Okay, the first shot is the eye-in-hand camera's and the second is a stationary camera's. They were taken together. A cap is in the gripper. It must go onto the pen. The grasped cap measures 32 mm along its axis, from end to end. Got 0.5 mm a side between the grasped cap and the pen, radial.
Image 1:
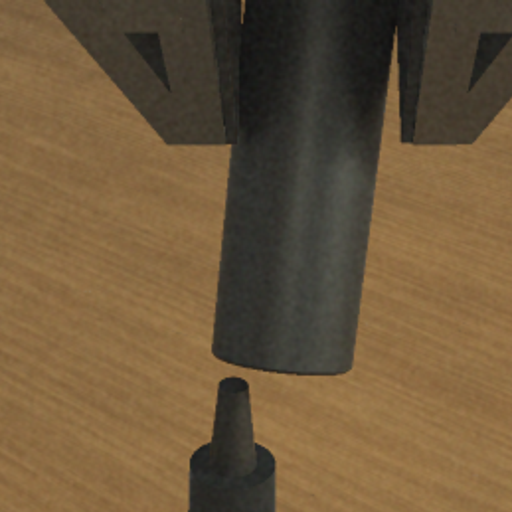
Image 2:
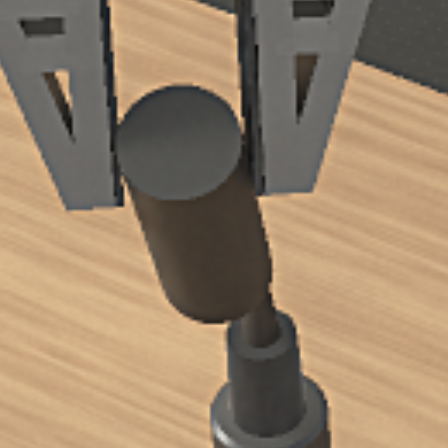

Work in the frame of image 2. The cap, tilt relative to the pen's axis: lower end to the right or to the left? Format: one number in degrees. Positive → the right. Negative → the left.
4
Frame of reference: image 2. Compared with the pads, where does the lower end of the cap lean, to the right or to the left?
Right
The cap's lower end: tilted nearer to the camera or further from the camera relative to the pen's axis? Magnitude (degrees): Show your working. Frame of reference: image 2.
Lower end at [216, 272]
30 mm back along its center line: [181, 151]
If it were straight, that would be at [191, 50]
The difference has a component of 82.0 px nearer to the camera
At about 7.31 px/mm, that's 82.0 / 7.31 = 11.2 mm
Its tail end leans asin(11.2 / 30) = 22° that way, so its lower end points further from the camera
So: Further, 22°
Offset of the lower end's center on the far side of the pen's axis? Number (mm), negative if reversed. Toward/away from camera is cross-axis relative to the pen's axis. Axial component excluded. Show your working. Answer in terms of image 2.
Image 2: lower end at [216, 272], pen at [256, 280]
Image 1: lower end at [281, 362], pen at [233, 384]
Let g be the gap along the axis, d the offset away from image 2's camera, and s the offset to the right in image 2
s ≈ -3.9 mm
In image 2 it looks 1.3 mm out along the axis: 0.69 g + 0.72 d + 0.01 s = 1.3
In image 1 it looks 1.9 mm out along the axis: 0.84 g - 0.53 d + 0.04 s = 1.9
Solving: g = 2.3 mm, d = -0.3 mm
So: -0.3
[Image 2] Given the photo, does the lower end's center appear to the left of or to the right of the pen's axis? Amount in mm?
Left, 3.9 mm
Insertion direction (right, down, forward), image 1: [-0.06, 0.80, 0.60]
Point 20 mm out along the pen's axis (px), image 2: [242, 138]
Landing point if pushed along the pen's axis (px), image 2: [218, 287]
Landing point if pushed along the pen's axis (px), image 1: [280, 385]
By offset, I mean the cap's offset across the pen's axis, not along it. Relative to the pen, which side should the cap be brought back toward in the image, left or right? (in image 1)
Left
